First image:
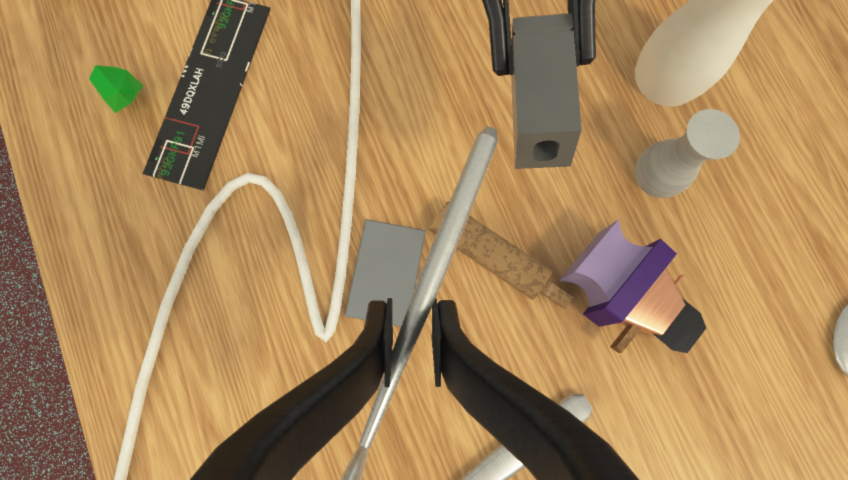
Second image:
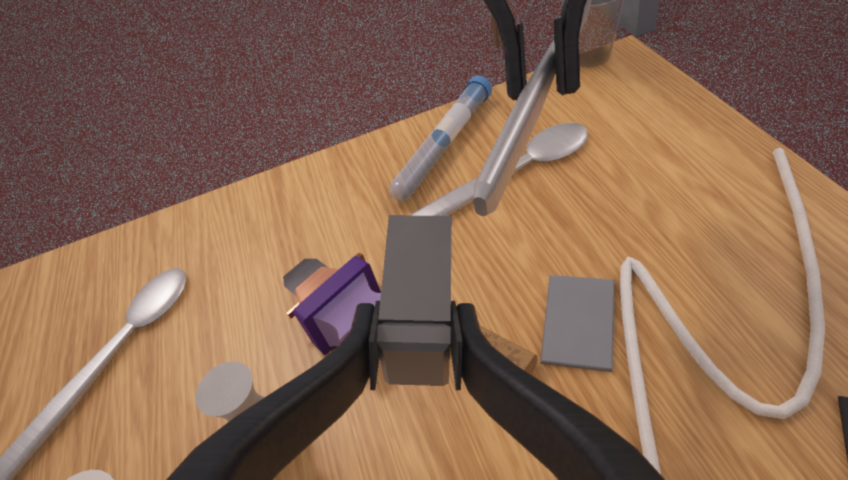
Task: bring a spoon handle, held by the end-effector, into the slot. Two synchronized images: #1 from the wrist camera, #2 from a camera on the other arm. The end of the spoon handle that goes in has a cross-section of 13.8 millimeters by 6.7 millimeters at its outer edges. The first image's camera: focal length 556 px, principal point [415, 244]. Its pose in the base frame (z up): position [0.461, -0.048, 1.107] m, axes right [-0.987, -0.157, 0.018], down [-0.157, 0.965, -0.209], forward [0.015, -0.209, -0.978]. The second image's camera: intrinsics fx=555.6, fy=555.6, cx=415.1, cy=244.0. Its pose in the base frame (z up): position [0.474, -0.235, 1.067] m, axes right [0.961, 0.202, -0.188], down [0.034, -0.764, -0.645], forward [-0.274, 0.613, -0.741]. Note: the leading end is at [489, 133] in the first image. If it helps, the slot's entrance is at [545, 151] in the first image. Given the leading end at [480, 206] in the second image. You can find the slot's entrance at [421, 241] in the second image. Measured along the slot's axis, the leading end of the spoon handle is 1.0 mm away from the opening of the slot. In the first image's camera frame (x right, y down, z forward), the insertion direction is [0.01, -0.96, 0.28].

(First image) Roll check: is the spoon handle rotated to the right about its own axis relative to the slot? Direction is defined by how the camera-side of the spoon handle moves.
yes
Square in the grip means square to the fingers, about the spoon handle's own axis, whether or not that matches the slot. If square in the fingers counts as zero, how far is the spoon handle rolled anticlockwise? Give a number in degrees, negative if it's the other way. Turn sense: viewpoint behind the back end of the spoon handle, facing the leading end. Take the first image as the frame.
1
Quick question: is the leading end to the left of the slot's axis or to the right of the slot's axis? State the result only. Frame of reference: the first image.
left
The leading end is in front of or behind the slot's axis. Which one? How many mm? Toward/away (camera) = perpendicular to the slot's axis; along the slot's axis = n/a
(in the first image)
in front, 18 mm
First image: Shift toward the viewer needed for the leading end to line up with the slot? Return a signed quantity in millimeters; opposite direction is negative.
-18
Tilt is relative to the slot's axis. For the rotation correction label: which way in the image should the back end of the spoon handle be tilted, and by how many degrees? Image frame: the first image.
Right, 21°
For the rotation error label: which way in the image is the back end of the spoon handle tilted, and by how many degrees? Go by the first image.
Left, 21°
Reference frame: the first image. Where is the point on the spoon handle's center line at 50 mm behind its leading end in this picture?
[429, 282]
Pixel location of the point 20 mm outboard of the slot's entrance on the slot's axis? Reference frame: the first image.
[549, 208]
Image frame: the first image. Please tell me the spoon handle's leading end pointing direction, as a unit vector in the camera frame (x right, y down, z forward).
[0.37, -0.90, 0.22]
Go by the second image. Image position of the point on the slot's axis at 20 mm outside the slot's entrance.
[423, 194]
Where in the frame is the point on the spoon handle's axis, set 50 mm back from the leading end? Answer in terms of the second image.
[530, 104]
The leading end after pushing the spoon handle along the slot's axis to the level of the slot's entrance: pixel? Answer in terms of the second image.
[480, 209]
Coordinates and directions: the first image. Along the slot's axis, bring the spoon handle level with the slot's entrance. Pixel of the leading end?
[489, 130]
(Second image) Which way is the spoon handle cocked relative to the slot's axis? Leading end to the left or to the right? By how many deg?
left, 21°
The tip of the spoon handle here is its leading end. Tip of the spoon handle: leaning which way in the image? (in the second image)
Left
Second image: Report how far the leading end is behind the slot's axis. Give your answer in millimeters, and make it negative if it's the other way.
-16
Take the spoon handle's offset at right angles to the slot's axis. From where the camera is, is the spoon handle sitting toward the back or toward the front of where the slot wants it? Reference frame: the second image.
front
